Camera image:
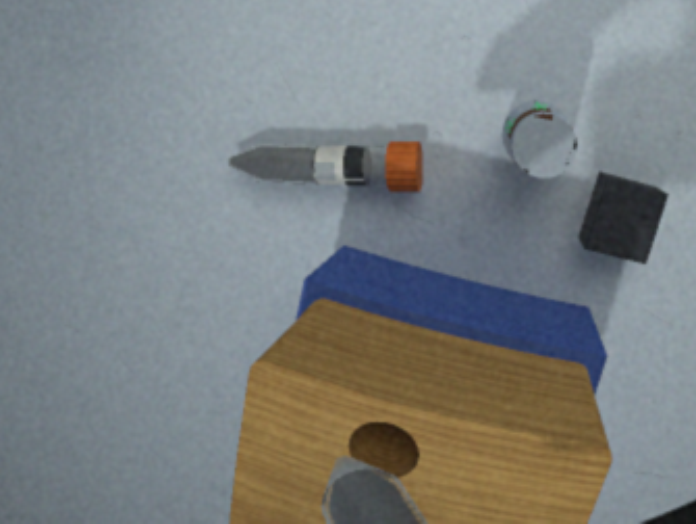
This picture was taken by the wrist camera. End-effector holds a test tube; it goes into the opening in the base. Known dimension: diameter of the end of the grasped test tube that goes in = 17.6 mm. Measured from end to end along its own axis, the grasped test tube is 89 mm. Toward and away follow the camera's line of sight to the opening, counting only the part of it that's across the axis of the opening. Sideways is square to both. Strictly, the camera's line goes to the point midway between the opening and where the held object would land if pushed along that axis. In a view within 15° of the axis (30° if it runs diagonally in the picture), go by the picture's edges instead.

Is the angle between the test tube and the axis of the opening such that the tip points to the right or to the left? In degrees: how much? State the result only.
26° left
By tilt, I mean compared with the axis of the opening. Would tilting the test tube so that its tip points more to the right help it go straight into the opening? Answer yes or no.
yes
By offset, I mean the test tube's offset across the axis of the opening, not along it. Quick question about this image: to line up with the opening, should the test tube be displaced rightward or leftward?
It should be displaced rightward.
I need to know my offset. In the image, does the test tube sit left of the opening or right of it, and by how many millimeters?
Left of it, 7.7 mm
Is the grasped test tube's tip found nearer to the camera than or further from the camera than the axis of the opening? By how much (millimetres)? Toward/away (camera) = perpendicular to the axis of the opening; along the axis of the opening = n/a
18.3 mm nearer
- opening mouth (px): (383, 450)
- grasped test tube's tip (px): (344, 463)
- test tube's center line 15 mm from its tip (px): (363, 500)
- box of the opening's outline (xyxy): [348, 421, 419, 478]
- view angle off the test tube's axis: 36°
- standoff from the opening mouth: 38.3 mm
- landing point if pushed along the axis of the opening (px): (377, 392)
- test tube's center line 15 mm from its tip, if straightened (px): (327, 500)
